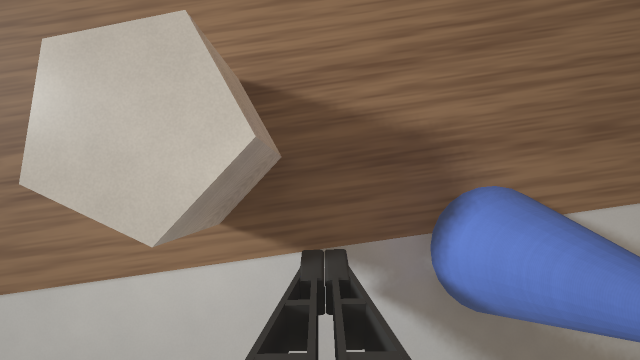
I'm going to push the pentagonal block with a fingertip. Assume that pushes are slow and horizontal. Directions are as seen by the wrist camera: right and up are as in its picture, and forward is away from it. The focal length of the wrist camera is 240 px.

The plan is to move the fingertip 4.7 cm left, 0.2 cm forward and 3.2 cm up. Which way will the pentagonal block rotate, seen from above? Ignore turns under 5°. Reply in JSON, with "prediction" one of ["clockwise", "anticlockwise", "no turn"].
{"prediction": "clockwise"}

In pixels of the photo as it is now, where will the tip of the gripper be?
[207, 184]

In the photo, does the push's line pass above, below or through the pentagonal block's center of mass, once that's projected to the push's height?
Below it

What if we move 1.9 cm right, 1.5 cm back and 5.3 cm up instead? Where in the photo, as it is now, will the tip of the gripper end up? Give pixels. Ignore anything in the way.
[381, 121]

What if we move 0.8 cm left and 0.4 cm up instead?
[304, 254]

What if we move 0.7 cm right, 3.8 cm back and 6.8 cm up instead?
[357, 35]
